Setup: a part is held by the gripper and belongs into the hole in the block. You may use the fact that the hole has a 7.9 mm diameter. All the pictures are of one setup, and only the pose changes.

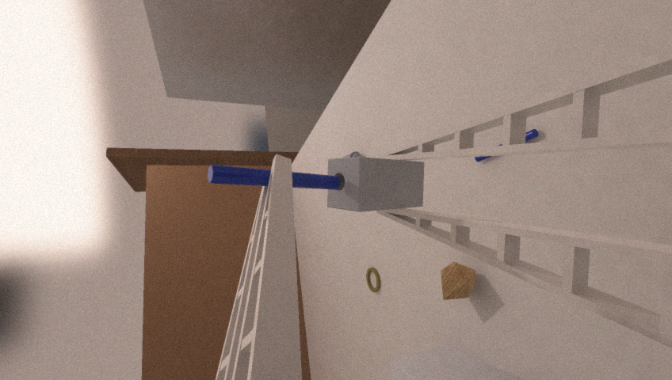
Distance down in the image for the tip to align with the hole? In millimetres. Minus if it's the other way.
-0.5
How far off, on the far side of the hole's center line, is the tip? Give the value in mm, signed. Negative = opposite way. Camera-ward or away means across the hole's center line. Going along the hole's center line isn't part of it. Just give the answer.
-1.2
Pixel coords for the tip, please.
(336, 182)
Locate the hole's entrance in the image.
(338, 181)

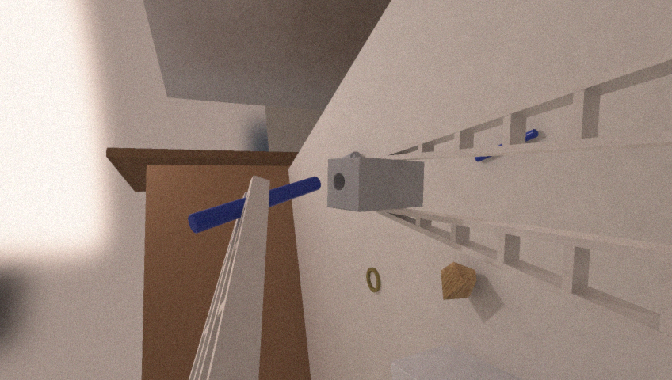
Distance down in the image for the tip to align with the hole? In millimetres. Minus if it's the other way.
-0.6
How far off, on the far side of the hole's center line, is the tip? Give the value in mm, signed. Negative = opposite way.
1.6
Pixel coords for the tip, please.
(316, 183)
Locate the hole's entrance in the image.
(338, 181)

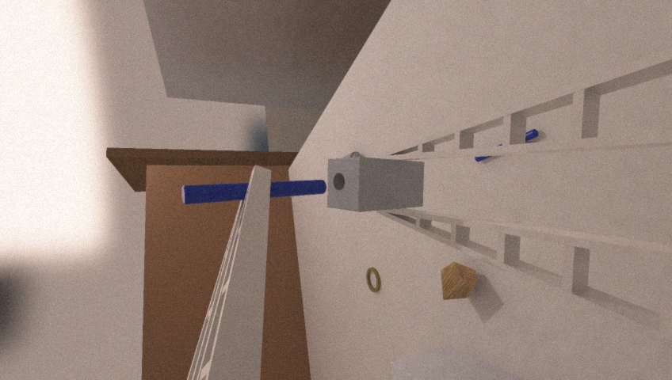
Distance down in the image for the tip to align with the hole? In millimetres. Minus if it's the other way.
-2.2
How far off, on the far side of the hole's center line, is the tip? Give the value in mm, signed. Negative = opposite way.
-1.5
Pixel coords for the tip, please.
(322, 186)
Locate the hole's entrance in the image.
(338, 181)

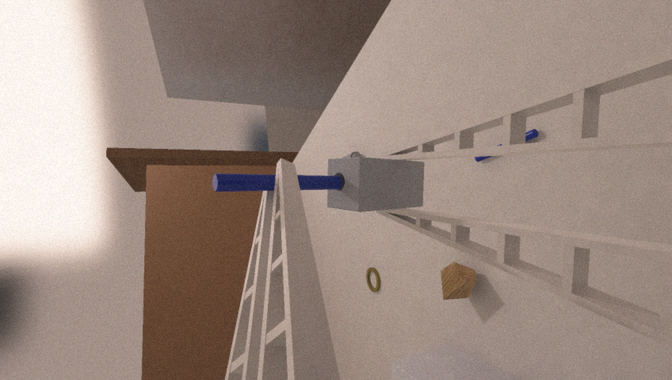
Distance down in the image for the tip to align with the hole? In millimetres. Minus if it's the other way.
-0.4
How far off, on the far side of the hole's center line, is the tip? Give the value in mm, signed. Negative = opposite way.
-0.5
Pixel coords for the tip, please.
(338, 182)
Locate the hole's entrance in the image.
(338, 181)

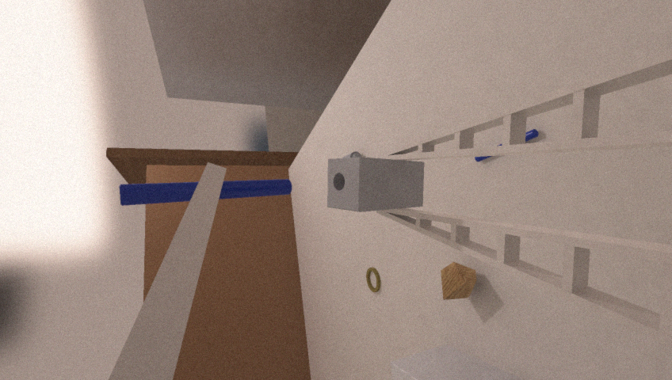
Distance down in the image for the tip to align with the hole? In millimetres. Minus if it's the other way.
-2.1
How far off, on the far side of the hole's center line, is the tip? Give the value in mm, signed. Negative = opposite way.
-0.9
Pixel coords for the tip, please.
(288, 186)
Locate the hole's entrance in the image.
(338, 181)

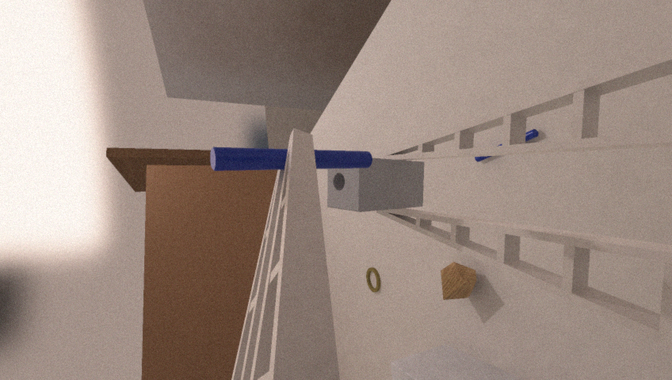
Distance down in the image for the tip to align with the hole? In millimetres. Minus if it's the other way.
9.2
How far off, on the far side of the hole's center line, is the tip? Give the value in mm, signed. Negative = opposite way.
-25.6
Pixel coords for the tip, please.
(367, 159)
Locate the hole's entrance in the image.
(338, 181)

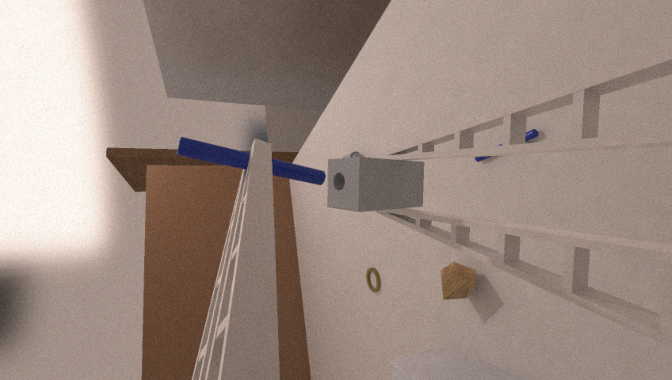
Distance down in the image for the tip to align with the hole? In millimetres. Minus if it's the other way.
1.5
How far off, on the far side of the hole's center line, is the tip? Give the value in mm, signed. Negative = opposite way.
-3.7
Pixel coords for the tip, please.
(322, 178)
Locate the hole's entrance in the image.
(338, 181)
